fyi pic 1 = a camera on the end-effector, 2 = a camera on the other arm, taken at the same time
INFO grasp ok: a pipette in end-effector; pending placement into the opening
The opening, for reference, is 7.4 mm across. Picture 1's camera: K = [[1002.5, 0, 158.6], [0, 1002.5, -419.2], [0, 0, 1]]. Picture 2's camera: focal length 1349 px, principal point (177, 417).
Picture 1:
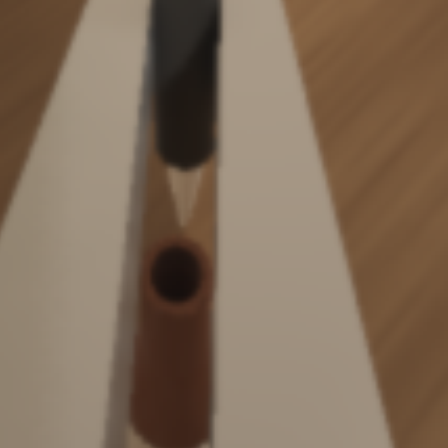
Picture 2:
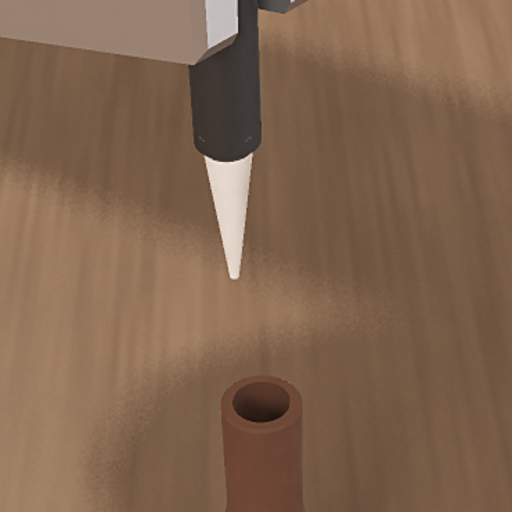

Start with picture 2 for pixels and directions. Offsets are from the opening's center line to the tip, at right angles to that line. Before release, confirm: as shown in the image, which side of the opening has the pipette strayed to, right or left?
Left
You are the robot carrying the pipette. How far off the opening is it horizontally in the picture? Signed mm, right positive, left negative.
-2.6 mm
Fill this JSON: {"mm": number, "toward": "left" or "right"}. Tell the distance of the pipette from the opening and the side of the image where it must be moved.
{"mm": 2.6, "toward": "right"}
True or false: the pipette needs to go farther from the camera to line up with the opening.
False
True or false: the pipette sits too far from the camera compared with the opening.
True
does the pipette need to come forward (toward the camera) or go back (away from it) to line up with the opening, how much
forward, 1.2 mm
